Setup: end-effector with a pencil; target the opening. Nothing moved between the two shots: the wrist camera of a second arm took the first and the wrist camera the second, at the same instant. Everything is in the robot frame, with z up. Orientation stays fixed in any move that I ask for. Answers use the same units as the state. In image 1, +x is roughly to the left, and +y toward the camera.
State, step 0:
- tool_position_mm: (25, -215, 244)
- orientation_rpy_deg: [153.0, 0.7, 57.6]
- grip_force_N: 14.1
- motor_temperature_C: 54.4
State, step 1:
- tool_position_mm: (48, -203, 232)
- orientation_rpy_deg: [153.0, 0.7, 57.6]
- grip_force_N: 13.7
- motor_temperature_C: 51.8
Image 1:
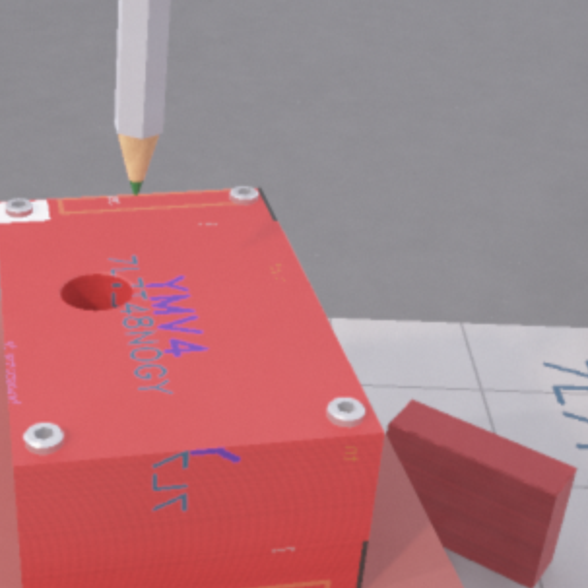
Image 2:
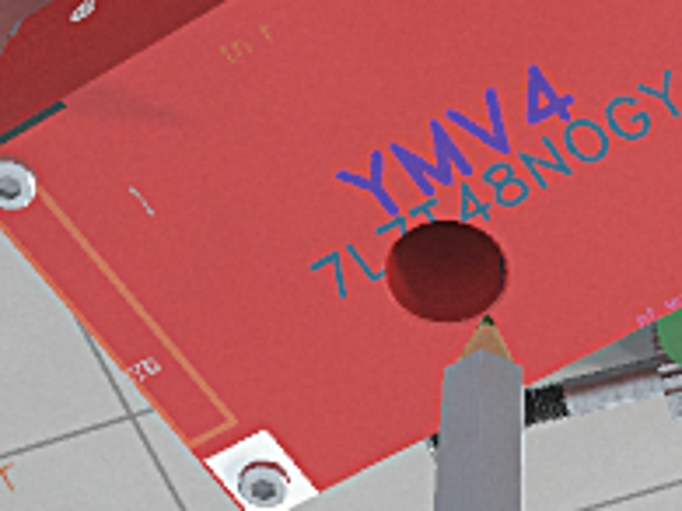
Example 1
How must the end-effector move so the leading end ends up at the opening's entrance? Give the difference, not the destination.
(7, -11, -27)
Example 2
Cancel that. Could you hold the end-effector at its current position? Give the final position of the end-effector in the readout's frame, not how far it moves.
(48, -203, 232)
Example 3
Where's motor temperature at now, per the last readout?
51.8 C
